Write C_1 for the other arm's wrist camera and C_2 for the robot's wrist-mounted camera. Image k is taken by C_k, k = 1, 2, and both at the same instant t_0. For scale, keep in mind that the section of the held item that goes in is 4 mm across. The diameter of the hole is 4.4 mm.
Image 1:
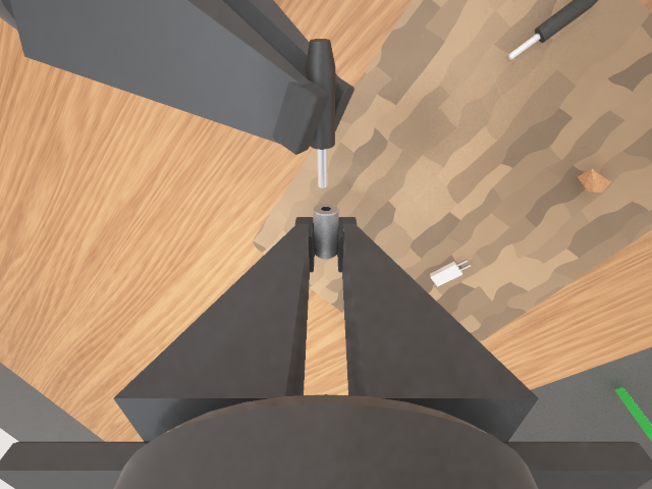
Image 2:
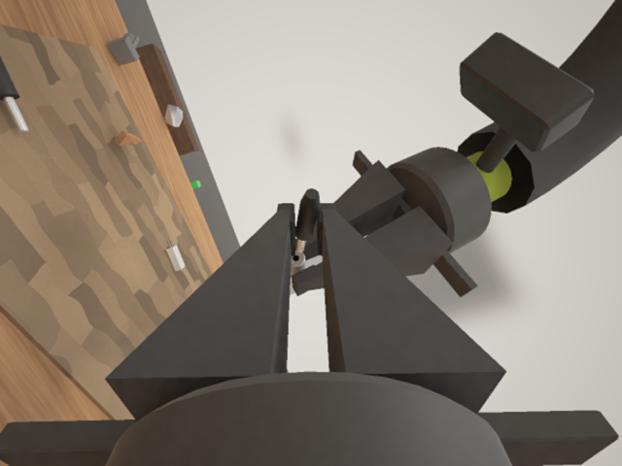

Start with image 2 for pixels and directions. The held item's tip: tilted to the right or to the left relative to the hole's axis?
Left
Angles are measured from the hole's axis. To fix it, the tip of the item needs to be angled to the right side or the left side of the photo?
It needs to be angled to the right side.
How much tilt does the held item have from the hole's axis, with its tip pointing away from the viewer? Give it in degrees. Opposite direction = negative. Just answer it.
-2
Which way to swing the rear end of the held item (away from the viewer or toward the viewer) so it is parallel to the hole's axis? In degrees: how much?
2° toward
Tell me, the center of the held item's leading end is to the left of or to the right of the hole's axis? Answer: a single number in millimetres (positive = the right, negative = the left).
+2.8
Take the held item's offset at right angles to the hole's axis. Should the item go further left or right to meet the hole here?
left
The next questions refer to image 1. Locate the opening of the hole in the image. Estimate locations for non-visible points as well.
[326, 208]
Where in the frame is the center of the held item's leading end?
[323, 186]
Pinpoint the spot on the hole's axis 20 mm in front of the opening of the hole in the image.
[326, 163]
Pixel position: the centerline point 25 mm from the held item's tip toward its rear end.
[321, 125]
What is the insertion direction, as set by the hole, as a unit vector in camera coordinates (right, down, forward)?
[0.00, 0.84, 0.55]
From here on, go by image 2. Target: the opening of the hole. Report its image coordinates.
[296, 258]
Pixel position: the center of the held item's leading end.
[300, 249]
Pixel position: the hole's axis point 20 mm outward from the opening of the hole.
[294, 243]
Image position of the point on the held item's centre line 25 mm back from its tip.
[305, 225]
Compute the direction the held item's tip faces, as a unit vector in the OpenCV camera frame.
[-0.14, 0.54, 0.83]
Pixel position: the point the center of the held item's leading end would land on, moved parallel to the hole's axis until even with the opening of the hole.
[300, 258]
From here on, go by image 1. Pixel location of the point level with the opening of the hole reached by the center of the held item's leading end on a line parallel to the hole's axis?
[323, 211]
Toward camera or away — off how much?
2.5 mm toward the camera.
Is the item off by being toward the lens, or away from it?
Toward the lens, 2.5 mm.
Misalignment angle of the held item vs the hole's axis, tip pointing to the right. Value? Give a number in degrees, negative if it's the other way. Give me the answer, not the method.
+1
